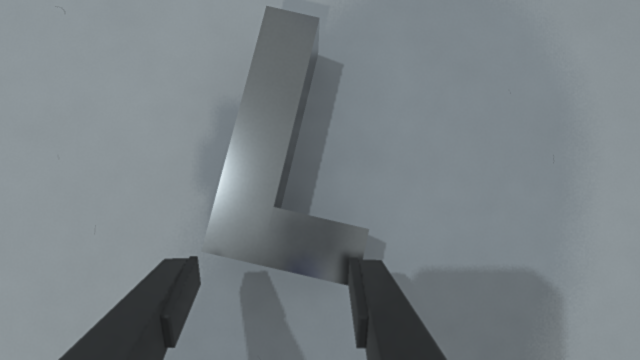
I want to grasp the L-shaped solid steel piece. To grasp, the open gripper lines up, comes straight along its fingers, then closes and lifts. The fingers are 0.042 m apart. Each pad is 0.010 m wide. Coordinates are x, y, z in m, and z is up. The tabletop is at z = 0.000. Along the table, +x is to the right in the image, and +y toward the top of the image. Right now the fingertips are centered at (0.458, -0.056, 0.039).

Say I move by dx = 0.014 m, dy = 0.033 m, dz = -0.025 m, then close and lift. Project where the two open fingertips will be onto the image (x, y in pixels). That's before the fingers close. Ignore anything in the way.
(263, 169) and (382, 170)

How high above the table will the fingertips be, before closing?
0.015 m

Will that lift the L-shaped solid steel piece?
No.
